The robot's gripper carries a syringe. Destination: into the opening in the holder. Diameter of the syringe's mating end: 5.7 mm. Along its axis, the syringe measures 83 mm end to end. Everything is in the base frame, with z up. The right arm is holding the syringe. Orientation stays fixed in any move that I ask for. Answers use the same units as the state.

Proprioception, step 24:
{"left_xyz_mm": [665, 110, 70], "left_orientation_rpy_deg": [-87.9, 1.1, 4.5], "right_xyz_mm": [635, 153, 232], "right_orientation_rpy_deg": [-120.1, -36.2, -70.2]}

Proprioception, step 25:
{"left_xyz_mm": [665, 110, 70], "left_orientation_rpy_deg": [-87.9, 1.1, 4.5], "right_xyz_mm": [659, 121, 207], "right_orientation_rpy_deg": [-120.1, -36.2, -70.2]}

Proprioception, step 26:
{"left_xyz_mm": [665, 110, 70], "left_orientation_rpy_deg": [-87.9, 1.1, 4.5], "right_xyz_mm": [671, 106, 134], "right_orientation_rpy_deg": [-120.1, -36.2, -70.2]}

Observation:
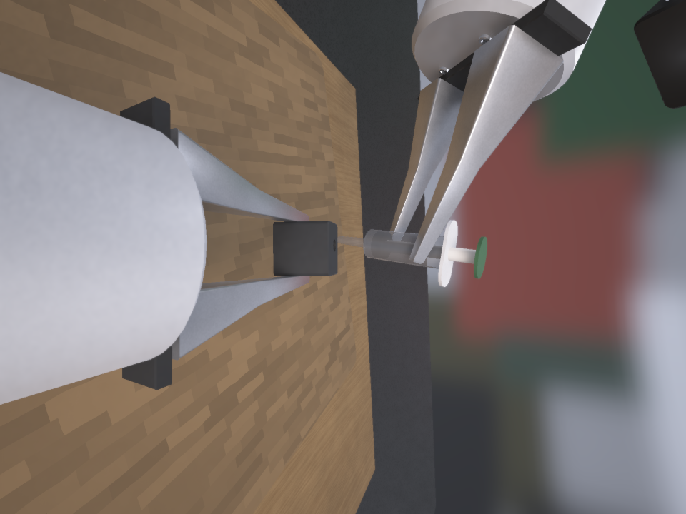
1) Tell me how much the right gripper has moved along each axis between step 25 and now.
[12, -15, -73]
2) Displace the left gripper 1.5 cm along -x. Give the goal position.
[650, 110, 70]
